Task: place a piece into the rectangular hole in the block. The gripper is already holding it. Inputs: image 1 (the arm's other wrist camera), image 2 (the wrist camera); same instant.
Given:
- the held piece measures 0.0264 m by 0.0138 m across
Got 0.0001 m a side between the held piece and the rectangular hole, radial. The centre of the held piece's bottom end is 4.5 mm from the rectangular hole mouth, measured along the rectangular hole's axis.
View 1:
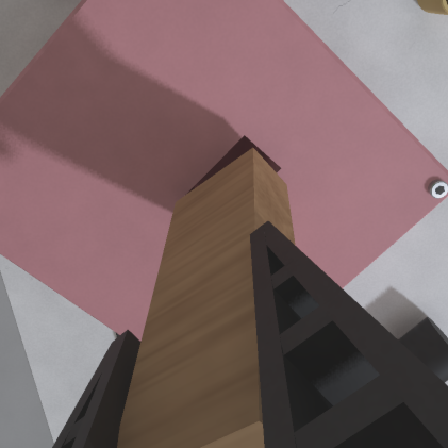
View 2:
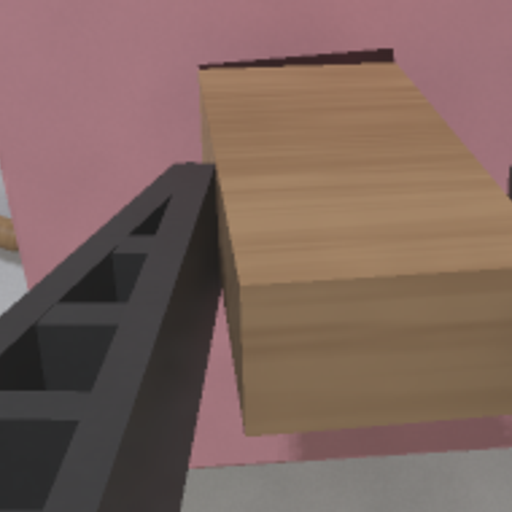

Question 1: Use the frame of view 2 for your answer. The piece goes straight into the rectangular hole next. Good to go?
No. Tilt the piece's back end 11° left and 3° farther from the camera, pivoting on its tip. Roll it 6° counterclockwise, as seen from its back end. Then push it straight in.
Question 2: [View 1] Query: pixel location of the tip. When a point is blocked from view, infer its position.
(230, 193)
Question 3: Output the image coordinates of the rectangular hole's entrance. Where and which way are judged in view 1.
(228, 186)
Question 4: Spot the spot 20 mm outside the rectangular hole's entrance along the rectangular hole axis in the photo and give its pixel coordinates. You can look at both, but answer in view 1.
(237, 223)
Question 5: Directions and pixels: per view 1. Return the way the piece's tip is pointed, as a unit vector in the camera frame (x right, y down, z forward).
[0.07, -0.43, 0.90]
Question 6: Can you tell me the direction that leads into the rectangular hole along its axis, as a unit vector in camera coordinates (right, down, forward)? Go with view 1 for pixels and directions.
[-0.07, -0.30, 0.95]
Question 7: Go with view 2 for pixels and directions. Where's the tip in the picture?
(299, 116)
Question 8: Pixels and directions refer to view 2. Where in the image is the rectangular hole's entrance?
(301, 105)
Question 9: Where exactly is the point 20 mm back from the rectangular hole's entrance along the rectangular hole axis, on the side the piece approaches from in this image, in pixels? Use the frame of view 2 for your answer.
(290, 154)
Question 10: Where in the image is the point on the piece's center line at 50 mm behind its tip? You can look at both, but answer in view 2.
(365, 265)
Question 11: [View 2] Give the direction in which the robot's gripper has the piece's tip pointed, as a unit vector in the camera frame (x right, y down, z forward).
[-0.17, -0.38, 0.91]
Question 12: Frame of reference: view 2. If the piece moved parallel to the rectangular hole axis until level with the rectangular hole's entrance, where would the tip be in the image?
(301, 106)
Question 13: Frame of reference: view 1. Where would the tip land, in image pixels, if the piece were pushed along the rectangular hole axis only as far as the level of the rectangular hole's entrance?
(228, 186)
